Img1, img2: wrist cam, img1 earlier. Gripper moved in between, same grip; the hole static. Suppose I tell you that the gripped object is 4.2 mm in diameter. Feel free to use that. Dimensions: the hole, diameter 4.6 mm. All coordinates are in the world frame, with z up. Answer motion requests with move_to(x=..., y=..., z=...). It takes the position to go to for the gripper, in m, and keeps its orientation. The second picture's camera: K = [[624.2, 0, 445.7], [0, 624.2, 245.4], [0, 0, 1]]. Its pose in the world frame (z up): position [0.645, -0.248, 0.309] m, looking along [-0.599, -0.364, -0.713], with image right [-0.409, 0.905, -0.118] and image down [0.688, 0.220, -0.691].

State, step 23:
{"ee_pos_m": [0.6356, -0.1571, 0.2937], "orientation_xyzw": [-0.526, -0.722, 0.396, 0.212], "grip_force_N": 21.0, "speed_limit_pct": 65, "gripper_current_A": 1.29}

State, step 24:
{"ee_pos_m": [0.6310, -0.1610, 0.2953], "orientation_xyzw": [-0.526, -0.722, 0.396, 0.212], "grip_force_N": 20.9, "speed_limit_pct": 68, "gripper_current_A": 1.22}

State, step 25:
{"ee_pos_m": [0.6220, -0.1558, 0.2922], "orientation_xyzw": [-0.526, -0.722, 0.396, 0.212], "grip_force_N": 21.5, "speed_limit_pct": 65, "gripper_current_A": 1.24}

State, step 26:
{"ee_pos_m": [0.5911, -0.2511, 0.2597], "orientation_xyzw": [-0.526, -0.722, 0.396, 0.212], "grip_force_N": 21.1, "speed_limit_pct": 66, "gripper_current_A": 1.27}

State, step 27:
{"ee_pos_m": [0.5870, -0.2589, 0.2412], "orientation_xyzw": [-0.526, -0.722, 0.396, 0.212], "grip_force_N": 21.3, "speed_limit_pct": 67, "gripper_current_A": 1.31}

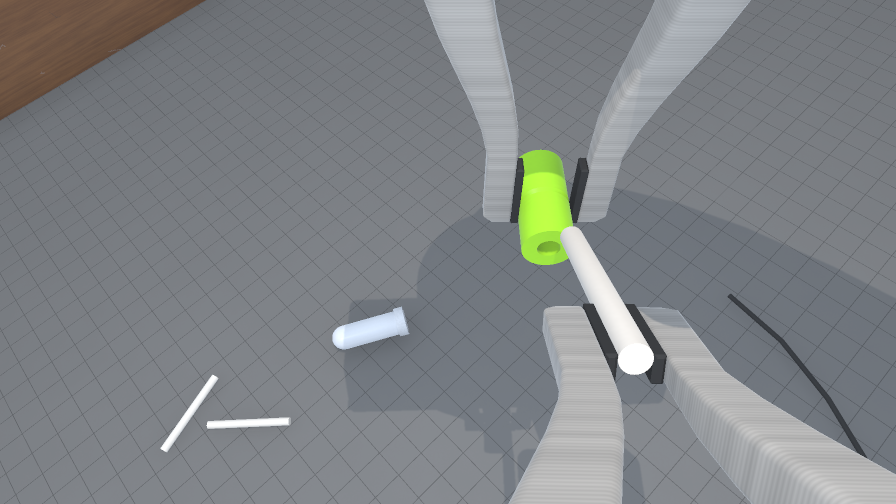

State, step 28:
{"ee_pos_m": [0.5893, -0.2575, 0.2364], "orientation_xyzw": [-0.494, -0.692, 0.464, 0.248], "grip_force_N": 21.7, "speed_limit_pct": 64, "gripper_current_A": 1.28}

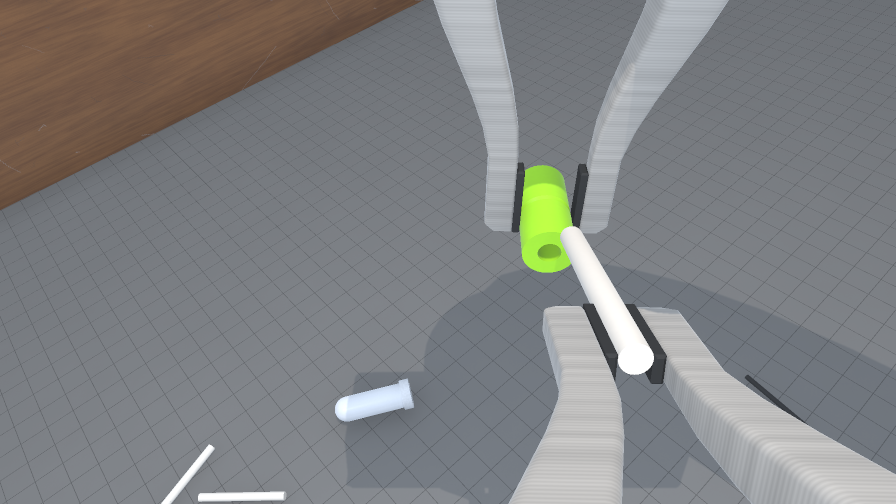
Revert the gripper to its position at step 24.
move_to(x=0.6310, y=-0.1610, z=0.2953)
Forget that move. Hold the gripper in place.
move_to(x=0.5893, y=-0.2575, z=0.2364)
